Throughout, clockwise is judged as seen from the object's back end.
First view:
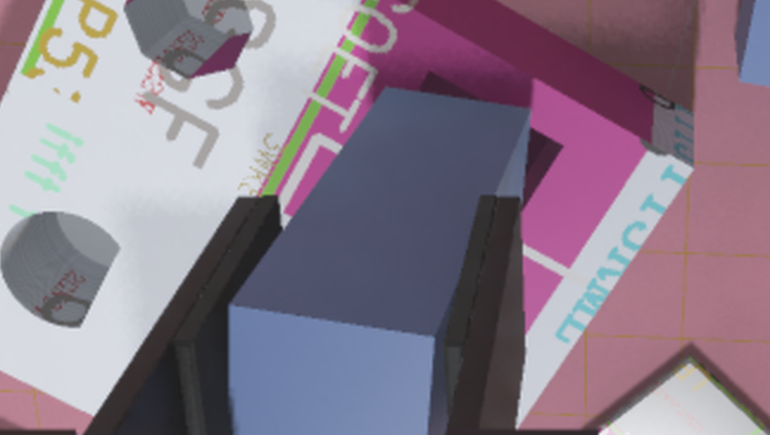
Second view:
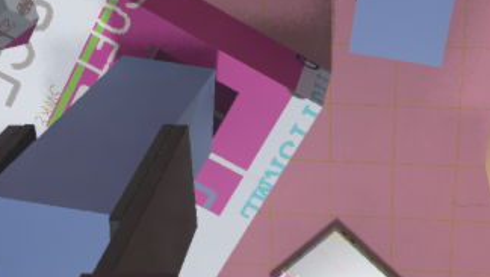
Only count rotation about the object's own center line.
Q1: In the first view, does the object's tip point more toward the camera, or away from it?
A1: away
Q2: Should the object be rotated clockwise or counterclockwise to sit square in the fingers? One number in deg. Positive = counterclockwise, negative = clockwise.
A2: 7
